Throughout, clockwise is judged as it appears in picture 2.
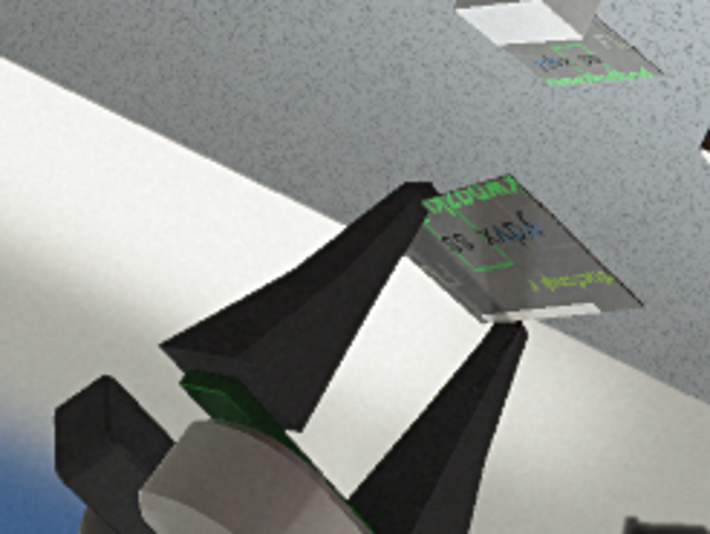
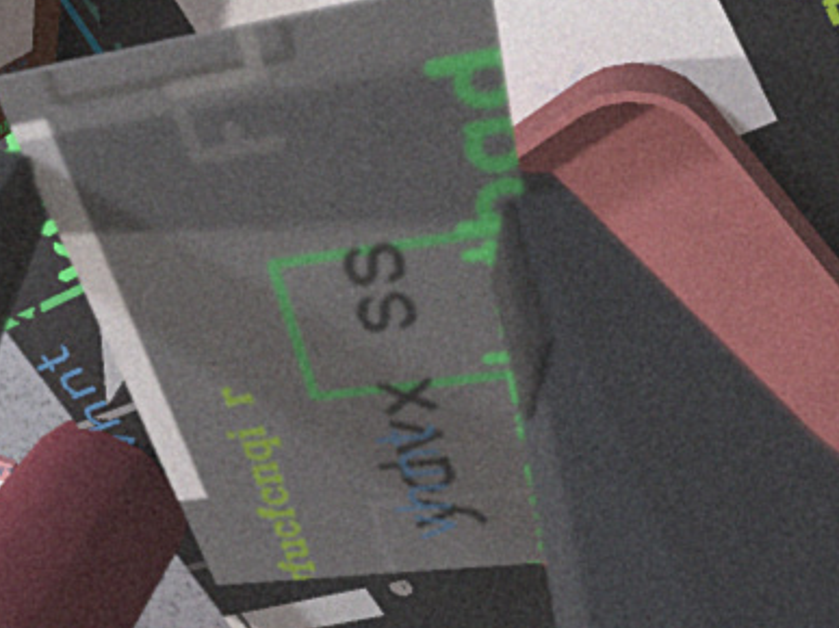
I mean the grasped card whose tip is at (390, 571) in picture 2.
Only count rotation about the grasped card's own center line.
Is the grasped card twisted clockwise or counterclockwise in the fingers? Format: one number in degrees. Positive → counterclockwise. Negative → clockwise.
-6
